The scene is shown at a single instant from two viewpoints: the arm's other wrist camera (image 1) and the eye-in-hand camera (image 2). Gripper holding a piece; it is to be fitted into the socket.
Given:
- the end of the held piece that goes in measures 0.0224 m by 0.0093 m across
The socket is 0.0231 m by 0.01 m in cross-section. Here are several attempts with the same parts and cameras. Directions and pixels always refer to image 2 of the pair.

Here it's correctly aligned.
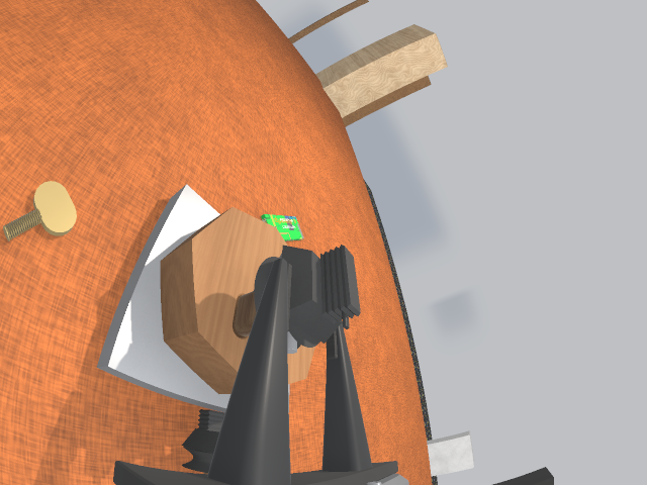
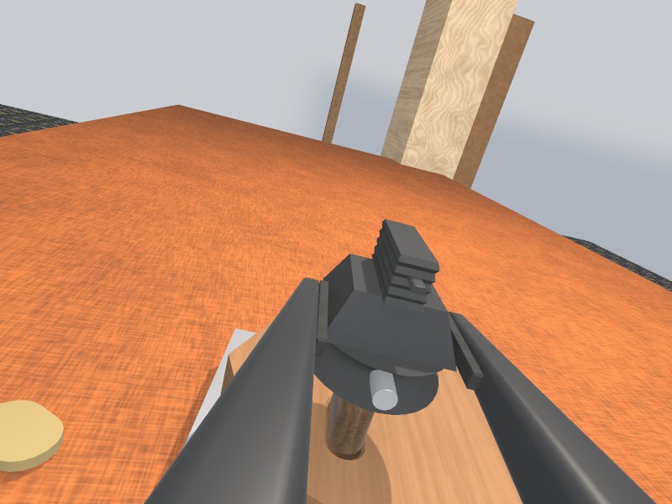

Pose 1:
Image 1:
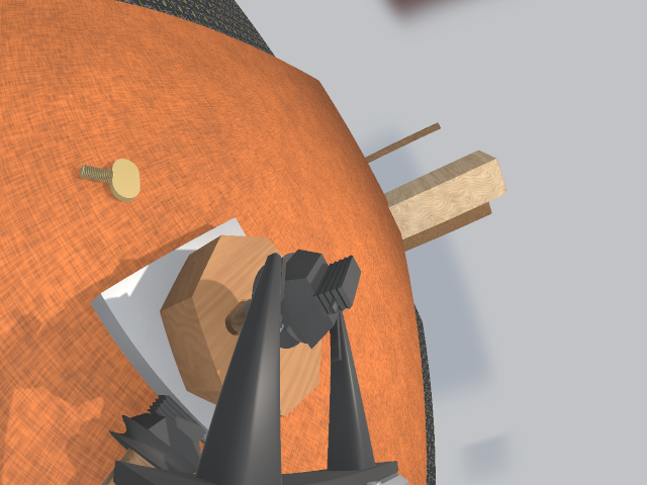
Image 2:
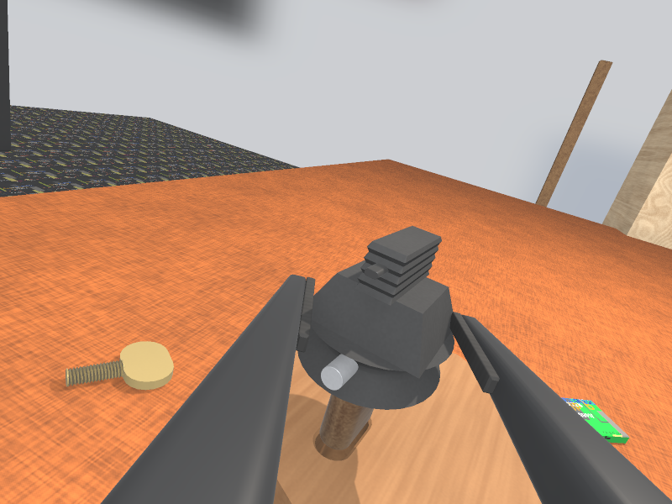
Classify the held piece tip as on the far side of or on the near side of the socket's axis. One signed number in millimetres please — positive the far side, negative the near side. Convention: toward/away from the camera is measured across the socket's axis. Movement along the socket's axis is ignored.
-0.2
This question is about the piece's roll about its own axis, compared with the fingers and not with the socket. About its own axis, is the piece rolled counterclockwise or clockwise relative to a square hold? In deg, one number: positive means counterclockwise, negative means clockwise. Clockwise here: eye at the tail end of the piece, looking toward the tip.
-30
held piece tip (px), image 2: (345, 424)
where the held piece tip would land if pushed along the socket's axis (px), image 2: (343, 430)

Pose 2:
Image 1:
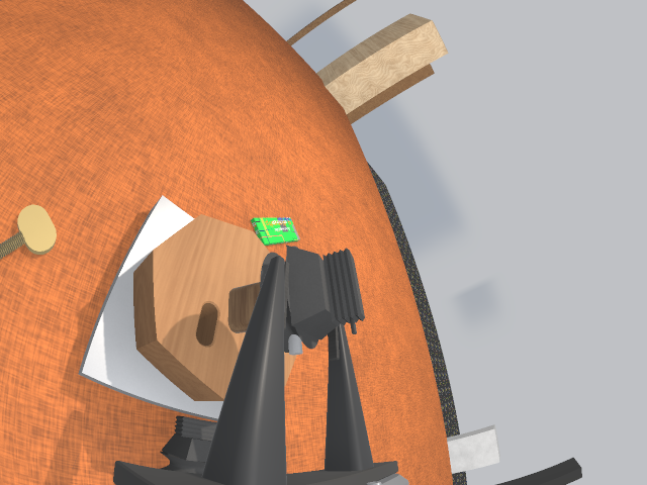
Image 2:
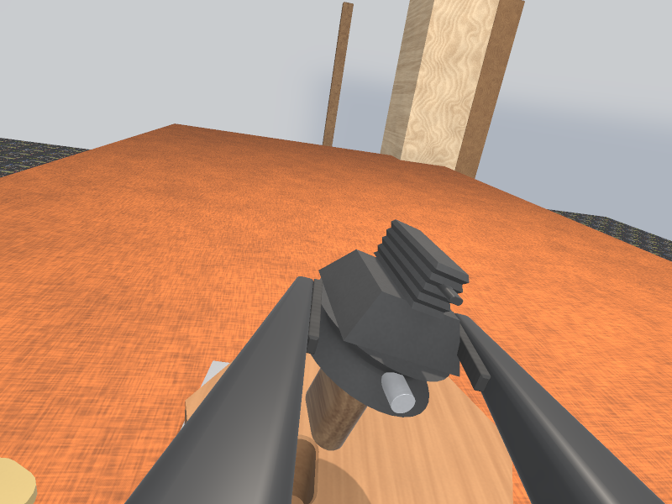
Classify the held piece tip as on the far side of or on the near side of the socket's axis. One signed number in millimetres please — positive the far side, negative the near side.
5.7
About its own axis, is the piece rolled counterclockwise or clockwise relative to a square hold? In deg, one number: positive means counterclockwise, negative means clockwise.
12
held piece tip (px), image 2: (321, 419)
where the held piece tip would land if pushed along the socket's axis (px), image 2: (315, 455)
